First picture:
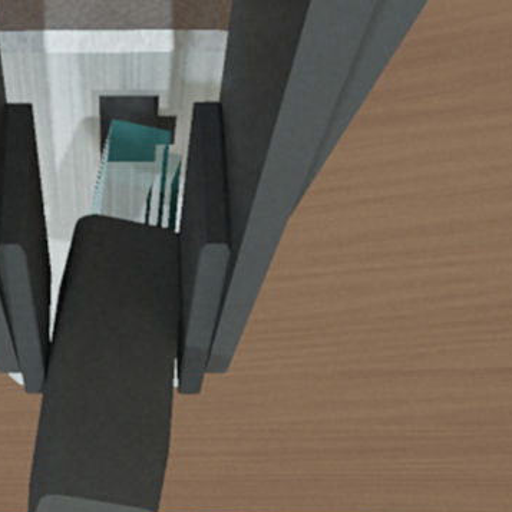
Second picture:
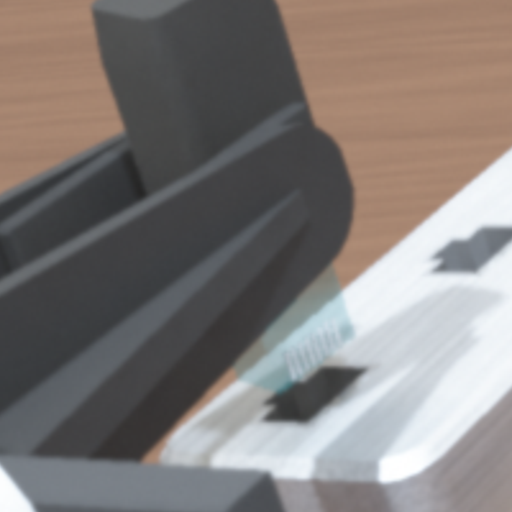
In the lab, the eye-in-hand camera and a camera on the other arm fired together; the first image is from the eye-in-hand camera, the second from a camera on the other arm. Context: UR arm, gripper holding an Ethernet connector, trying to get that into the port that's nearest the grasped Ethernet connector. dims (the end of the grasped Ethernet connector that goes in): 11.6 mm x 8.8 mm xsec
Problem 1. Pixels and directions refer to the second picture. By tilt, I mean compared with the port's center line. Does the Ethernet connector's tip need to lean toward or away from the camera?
It needs to lean toward the camera.
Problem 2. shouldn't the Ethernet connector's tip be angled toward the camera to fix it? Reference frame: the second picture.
yes
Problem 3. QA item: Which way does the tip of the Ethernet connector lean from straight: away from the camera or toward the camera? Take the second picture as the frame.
The tip leans 7° away from the camera.
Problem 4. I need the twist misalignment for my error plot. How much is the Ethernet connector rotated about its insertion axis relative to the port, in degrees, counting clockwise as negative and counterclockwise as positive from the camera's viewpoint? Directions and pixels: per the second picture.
-11°
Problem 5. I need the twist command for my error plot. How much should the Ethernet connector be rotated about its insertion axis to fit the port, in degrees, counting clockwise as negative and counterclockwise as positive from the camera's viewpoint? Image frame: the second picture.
11°
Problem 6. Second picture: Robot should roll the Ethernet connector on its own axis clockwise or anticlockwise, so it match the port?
anticlockwise
